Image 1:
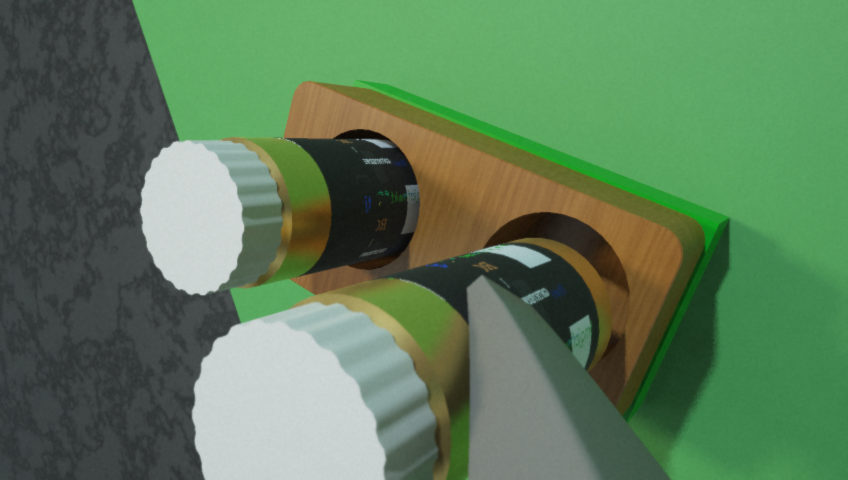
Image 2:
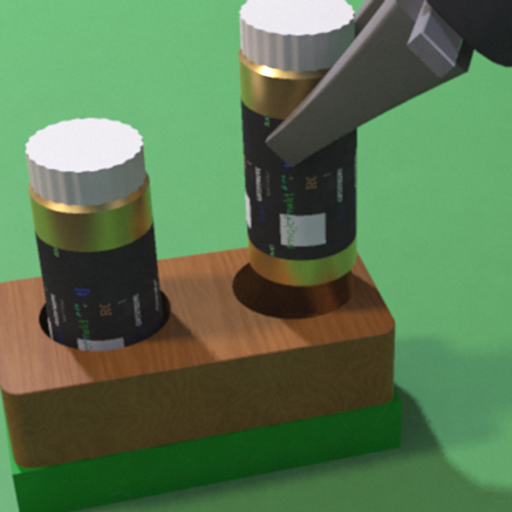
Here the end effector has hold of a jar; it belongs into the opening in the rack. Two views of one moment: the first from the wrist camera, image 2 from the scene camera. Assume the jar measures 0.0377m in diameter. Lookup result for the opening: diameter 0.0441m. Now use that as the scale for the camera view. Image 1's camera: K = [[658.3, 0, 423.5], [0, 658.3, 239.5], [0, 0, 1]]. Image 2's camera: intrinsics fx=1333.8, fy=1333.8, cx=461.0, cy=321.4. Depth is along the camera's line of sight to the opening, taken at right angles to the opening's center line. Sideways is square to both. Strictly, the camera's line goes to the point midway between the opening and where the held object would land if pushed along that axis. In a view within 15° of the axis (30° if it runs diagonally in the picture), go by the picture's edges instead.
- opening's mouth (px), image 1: [546, 293]
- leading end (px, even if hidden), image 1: [540, 310]
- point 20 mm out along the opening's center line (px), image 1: [515, 309]
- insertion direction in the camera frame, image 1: [0.53, -0.12, 0.84]
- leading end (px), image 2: [303, 260]
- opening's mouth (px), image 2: [294, 283]
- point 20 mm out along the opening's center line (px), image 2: [293, 236]
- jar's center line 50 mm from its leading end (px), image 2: [300, 133]
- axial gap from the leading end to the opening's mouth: 10 mm
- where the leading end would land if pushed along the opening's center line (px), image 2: [303, 284]
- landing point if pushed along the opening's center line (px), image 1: [554, 302]
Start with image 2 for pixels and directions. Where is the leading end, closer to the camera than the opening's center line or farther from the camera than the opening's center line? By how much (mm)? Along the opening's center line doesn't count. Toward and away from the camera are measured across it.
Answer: 0 mm
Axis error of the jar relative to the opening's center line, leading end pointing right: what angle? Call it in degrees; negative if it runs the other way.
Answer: +0.2
